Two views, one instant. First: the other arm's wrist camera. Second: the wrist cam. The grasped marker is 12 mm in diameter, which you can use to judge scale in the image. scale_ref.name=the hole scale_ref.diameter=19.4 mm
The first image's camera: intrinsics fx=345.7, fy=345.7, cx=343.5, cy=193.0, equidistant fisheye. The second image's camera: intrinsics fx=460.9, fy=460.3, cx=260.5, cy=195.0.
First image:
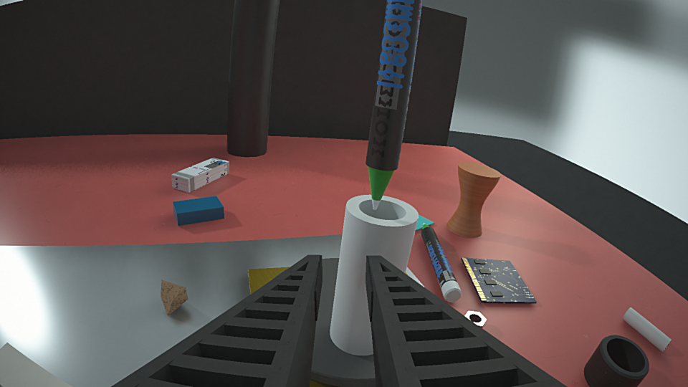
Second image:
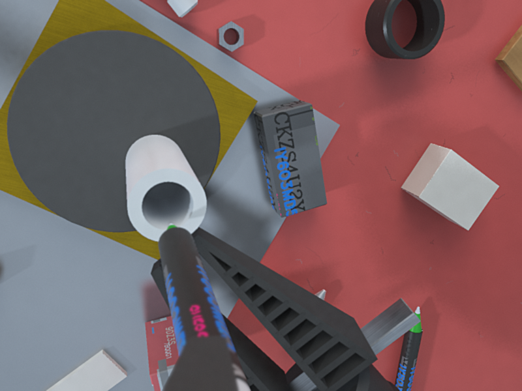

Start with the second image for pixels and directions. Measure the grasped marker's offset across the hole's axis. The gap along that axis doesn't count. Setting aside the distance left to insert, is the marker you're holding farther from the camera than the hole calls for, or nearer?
Farther

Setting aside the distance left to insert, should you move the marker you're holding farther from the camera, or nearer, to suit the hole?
Nearer

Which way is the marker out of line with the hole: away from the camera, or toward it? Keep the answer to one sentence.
It is out of line away from the camera.
